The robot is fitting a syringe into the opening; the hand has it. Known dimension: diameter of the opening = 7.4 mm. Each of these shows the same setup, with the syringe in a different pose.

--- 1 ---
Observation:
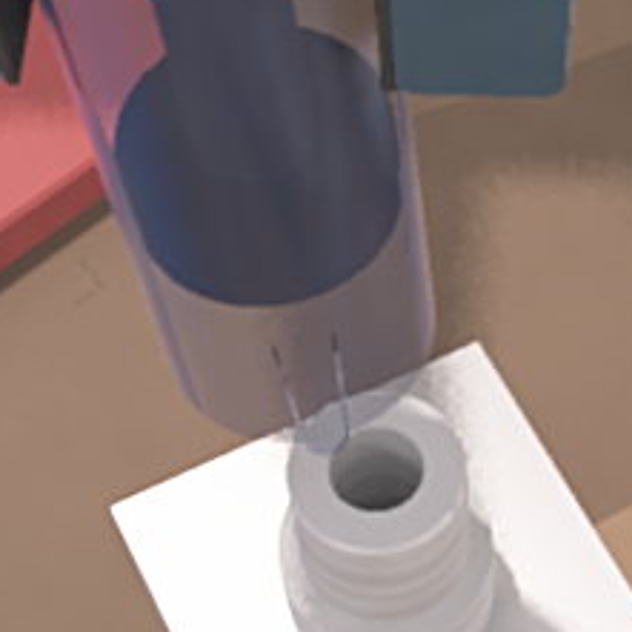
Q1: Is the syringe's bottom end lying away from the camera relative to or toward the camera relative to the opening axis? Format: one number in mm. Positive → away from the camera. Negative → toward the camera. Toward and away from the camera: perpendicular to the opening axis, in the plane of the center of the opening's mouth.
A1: 1.4
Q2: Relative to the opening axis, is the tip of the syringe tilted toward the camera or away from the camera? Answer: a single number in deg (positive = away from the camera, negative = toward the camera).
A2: -1
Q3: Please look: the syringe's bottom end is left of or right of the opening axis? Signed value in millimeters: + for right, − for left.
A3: -3.4
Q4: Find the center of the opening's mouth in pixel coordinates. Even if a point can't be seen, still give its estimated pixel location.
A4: (376, 469)

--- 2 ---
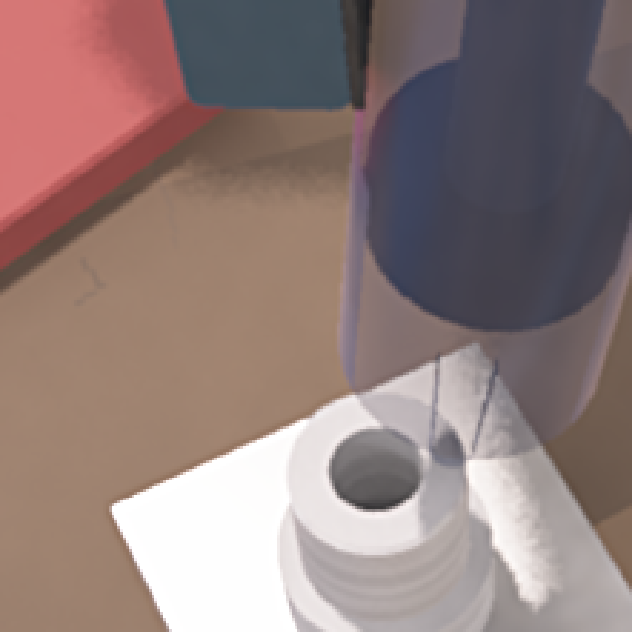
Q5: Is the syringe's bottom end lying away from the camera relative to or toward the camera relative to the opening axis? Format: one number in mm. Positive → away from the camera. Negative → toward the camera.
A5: 1.1
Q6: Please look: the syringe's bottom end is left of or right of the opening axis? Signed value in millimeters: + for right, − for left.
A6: 5.9
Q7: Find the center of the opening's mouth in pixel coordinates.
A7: (376, 469)

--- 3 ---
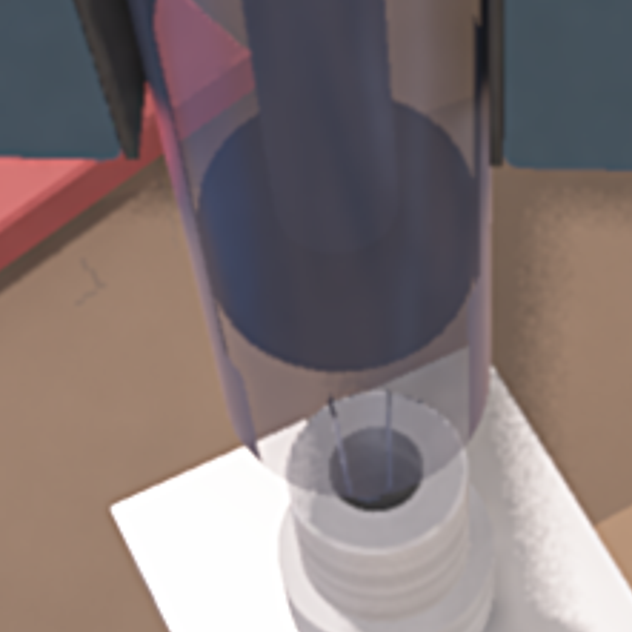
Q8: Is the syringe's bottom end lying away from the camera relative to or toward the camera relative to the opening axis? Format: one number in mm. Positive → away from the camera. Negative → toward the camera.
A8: -1.0
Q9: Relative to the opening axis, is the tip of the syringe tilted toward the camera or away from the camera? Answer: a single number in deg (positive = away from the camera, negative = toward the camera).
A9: 0
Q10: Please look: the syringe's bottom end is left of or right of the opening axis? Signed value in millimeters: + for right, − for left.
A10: -0.7
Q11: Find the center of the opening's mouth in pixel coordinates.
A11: (376, 469)

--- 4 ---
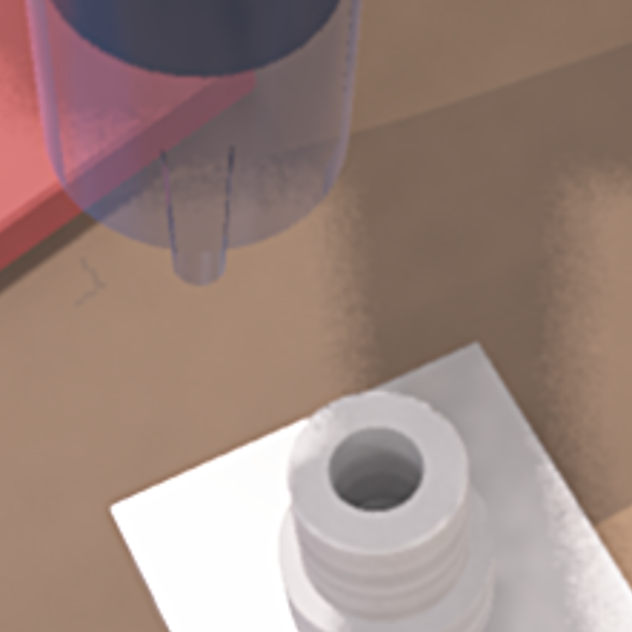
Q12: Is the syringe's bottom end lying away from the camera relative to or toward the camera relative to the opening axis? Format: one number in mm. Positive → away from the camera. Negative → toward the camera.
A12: 6.8
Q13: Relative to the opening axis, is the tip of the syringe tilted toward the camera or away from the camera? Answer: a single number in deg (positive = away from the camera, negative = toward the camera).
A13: 2
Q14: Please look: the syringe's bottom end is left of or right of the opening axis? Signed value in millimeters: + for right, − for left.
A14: -9.9
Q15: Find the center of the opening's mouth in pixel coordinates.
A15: (376, 469)

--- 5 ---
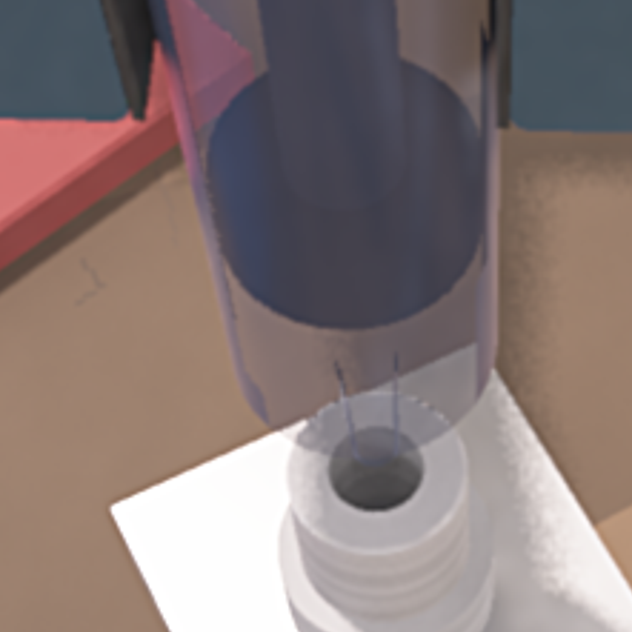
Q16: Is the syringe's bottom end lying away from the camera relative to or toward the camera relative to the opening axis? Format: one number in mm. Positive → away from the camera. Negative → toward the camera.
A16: 1.3
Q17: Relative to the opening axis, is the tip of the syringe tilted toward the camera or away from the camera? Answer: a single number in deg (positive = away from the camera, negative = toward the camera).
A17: 0
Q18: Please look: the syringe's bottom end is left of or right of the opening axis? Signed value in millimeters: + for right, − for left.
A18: 0.1
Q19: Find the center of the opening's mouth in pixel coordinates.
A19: (376, 469)

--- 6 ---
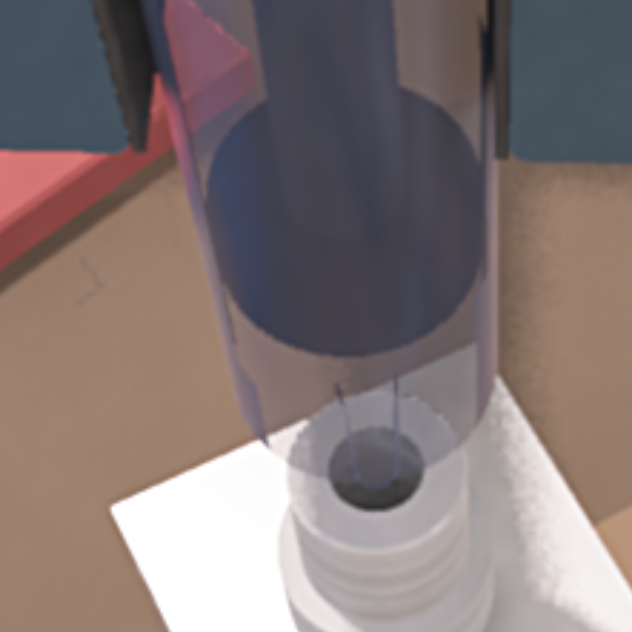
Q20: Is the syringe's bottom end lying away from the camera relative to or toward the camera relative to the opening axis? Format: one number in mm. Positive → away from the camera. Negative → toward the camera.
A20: 0.0
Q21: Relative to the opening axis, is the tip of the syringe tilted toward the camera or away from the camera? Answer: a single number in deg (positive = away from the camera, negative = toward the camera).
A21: 0
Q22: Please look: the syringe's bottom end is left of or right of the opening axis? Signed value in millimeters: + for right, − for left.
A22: 0.0
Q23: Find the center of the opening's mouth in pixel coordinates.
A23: (376, 469)
